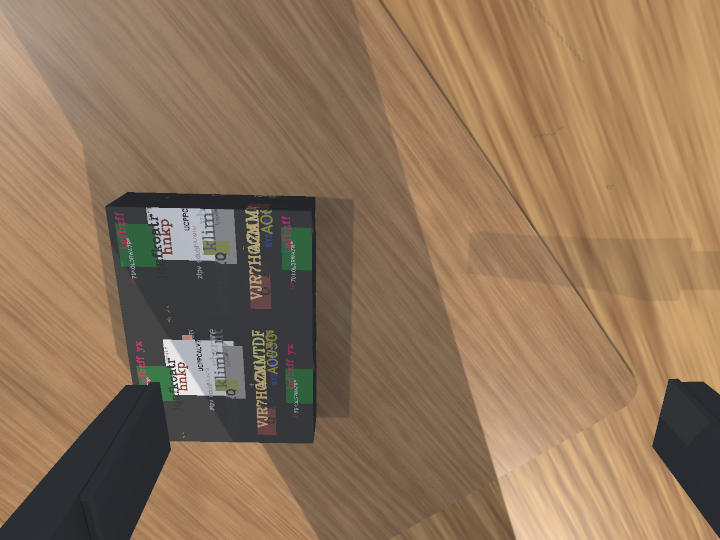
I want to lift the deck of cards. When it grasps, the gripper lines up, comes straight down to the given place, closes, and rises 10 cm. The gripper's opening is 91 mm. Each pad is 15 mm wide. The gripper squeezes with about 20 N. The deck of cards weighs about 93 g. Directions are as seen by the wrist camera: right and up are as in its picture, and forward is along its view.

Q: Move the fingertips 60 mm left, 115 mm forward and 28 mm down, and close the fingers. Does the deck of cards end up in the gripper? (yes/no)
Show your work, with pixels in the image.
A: Open fingertips: [116, 409] and [347, 408]
Their height above the table: 11 mm
Way in: clear.
The fingers overlap it by 8 mm from their tips.
Width at the pads: 66 mm
Once gripped, the pads press on it head-on.
Weight: about 93 g
Center of mass: [224, 323], 37 mm horizontally from the middle of where it's gripped
The pads can hold that.
Answer: yes
